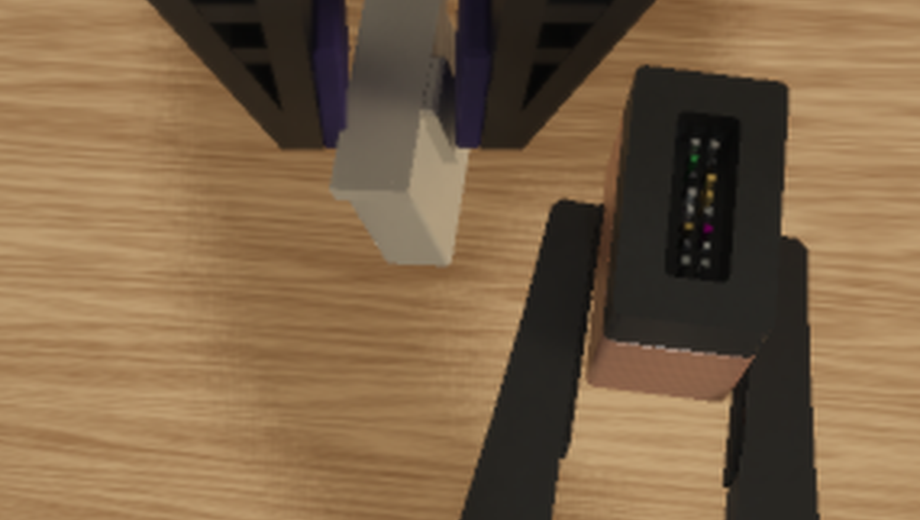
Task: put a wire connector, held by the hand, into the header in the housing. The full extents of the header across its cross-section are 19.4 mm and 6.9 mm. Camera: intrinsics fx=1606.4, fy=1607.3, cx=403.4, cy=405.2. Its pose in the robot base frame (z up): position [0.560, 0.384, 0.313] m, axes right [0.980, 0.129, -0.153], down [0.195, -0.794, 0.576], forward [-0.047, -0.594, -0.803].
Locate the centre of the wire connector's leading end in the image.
[433, 175]
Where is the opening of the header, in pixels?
[703, 195]
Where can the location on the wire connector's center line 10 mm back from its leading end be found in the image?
[407, 124]
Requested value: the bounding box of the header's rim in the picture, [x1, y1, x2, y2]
[663, 110, 741, 283]
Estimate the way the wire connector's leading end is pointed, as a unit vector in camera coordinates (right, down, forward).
[0.25, 0.33, 0.91]
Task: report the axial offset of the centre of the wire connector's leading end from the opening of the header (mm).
15.6
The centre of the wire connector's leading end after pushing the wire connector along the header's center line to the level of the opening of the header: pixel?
[428, 240]
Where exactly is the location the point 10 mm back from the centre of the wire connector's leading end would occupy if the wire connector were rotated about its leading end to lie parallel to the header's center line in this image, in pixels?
[436, 126]
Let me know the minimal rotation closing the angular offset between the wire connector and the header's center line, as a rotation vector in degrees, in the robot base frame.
[-1, 9, -12]
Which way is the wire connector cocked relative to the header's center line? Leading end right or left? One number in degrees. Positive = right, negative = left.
+15
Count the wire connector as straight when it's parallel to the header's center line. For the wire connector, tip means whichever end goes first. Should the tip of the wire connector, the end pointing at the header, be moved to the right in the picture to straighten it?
No
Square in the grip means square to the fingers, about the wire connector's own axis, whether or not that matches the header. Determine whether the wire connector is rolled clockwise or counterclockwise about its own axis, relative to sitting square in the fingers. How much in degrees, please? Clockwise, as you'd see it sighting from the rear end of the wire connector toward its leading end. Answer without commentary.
9 degrees clockwise
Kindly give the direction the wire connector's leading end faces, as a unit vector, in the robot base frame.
[0.26, -0.77, -0.58]
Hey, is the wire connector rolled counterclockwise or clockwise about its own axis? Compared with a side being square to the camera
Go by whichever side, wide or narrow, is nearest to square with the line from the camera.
Clockwise
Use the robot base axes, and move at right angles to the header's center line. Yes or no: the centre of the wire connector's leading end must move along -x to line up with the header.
No
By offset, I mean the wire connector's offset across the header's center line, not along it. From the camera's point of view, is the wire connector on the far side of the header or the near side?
The near side
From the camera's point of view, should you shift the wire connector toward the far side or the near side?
The far side
